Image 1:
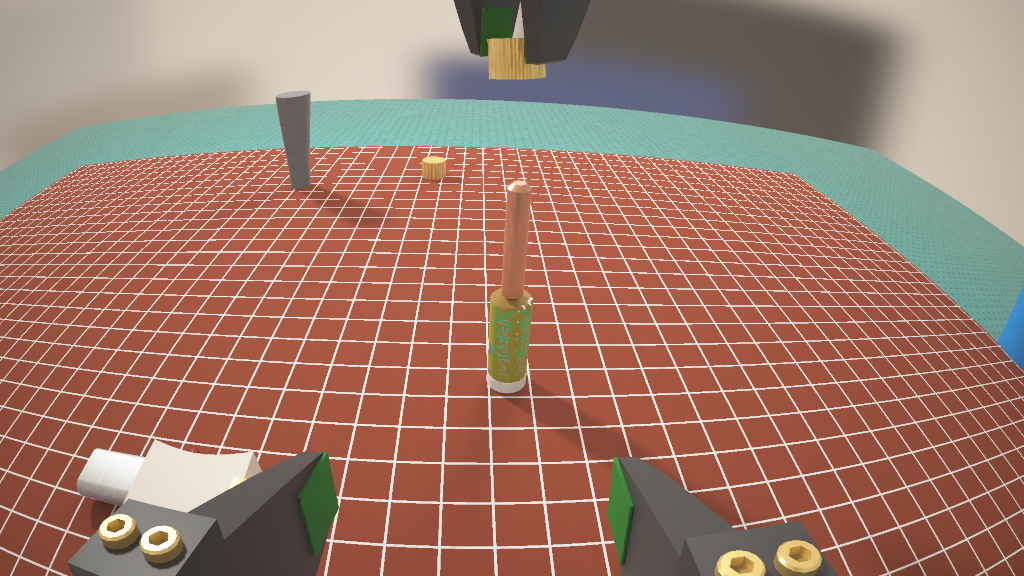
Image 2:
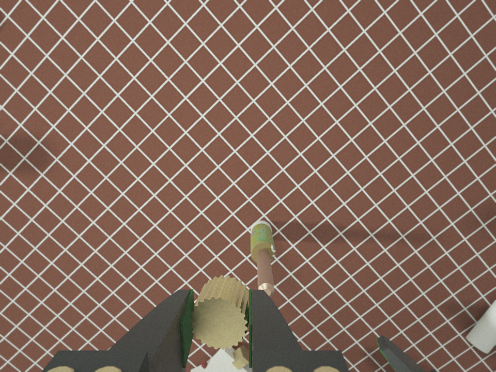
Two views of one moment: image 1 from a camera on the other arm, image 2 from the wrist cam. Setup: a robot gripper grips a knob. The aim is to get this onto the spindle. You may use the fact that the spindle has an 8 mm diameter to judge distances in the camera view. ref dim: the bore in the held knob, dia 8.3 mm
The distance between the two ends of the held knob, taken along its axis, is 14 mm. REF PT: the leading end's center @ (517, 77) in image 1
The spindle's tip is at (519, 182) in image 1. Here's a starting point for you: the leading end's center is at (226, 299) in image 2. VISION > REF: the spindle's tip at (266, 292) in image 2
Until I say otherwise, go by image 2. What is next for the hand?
Swing the knob's rear end 6° to the right, pivoting on its leading end. Move the knob 16.9 mm to the right and 16.2 mm further from the camera. Then push it straight on.

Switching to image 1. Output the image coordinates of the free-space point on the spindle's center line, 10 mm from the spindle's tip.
(521, 153)

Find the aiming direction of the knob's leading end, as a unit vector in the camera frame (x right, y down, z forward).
[0.02, 0.88, 0.47]

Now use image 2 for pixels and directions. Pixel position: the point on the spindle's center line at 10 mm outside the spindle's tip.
(267, 305)

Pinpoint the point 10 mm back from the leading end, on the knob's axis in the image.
(220, 316)

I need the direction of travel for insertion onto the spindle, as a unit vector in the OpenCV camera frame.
[0.01, -0.21, 0.98]

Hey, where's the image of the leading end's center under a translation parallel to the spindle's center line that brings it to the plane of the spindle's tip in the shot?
(231, 261)

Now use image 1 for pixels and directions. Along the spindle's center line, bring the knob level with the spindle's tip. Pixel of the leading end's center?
(512, 160)

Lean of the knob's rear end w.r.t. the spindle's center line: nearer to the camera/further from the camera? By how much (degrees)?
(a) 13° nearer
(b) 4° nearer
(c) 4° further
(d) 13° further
c
